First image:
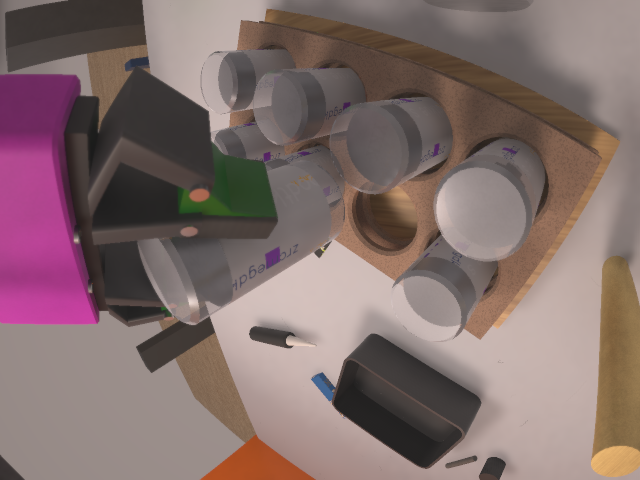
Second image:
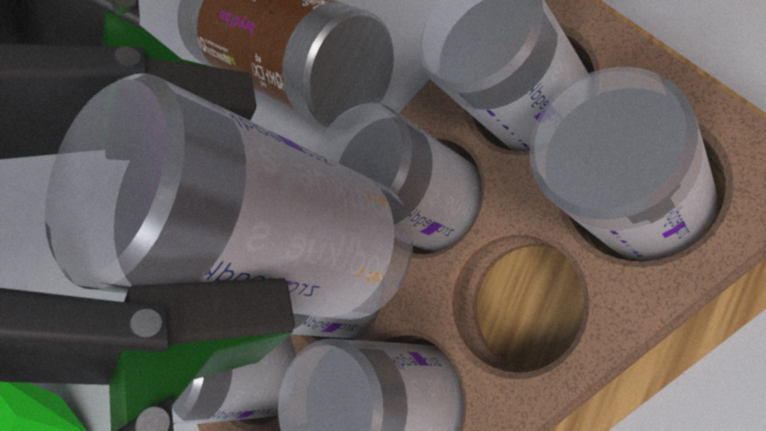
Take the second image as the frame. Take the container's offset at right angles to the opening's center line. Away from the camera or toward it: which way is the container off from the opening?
away
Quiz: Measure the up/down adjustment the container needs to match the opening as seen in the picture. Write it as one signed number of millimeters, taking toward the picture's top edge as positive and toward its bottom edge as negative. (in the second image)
-2.4 mm
